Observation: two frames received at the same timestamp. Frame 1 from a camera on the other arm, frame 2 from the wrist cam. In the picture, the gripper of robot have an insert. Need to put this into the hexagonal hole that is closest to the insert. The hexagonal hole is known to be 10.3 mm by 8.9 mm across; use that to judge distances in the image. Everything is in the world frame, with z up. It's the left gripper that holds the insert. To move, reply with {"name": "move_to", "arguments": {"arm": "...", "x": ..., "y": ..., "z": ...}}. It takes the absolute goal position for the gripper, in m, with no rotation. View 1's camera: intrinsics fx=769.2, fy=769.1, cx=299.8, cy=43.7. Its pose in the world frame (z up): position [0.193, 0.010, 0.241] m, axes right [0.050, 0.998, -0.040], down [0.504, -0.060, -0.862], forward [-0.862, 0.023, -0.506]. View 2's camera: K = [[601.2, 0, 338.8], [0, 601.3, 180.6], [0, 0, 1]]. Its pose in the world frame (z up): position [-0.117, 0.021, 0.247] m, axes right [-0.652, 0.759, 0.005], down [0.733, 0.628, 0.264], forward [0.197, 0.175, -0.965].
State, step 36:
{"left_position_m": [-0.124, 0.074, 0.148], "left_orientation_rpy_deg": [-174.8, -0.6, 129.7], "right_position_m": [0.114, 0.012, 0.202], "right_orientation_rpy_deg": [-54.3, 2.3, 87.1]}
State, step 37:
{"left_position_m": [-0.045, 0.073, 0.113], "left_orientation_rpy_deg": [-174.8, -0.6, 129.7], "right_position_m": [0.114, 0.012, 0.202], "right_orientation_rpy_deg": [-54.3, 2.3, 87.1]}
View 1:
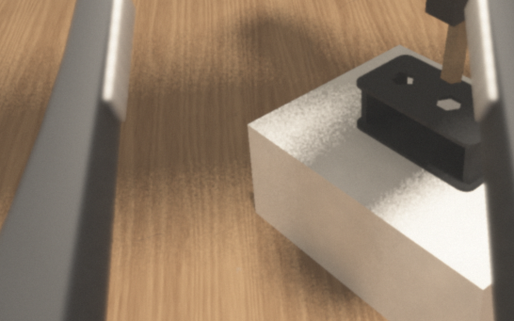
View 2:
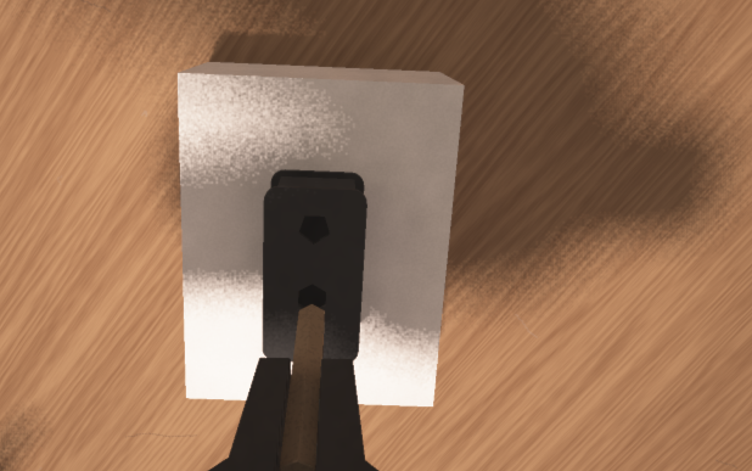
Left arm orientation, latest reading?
[-174.8, -0.6, 129.7]
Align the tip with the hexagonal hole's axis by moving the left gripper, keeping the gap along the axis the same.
{"name": "move_to", "arguments": {"arm": "left", "x": -0.045, "y": 0.073, "z": 0.113}}
